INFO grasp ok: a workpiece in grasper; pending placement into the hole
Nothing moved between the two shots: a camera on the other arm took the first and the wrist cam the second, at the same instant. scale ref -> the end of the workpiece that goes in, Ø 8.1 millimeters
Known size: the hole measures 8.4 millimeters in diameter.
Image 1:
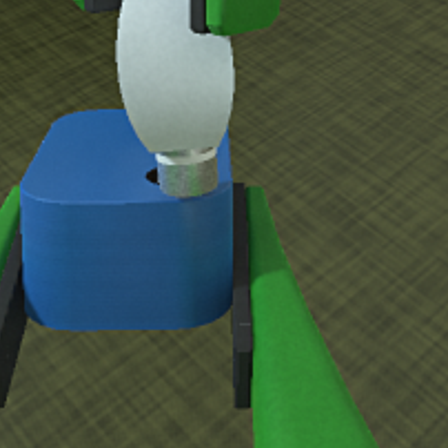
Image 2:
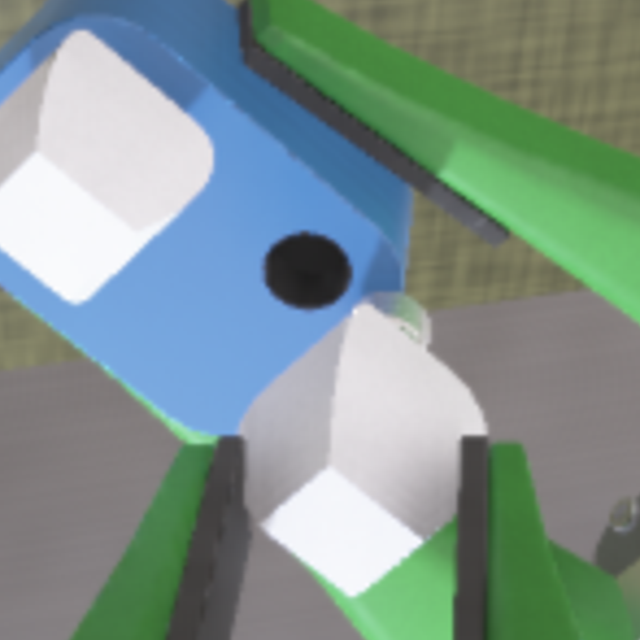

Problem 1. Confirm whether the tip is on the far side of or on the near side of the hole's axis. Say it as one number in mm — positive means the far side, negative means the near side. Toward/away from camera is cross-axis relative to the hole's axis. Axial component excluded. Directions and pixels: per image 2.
3.5
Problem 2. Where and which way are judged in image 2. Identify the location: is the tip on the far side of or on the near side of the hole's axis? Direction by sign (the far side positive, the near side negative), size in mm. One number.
3.5
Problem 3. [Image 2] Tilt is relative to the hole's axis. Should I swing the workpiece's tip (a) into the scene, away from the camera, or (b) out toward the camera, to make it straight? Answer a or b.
a
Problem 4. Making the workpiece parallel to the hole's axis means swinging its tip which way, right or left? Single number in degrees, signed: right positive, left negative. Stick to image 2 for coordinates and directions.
-3.6
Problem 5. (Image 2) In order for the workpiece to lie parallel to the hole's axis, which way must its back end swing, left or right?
Right
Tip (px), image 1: [189, 186]
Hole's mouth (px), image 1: [175, 175]
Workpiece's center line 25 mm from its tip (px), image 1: [171, 5]
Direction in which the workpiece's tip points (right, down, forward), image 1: [0.09, 0.99, 0.14]
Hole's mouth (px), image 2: [307, 271]
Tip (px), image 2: [389, 324]
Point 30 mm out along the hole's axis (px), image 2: [269, 454]
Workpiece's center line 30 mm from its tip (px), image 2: [341, 530]
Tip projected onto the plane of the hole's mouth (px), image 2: [390, 314]
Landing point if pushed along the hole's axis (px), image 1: [189, 198]
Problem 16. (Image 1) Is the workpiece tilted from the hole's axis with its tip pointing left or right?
Right
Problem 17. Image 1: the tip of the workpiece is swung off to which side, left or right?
right
